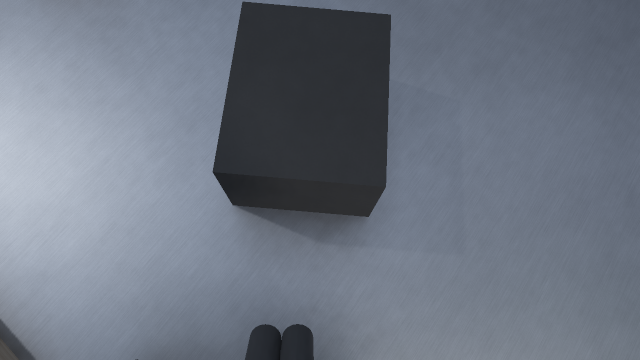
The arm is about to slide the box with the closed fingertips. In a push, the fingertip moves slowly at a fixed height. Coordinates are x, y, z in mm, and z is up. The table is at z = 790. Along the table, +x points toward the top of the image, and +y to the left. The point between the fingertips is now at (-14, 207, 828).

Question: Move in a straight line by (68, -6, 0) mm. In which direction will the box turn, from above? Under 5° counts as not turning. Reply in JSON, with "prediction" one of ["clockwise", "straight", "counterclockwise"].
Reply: {"prediction": "straight"}

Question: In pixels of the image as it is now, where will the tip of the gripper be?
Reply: (300, 165)

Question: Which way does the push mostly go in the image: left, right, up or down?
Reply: up

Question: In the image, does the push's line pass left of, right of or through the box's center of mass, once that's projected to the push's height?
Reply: Through it
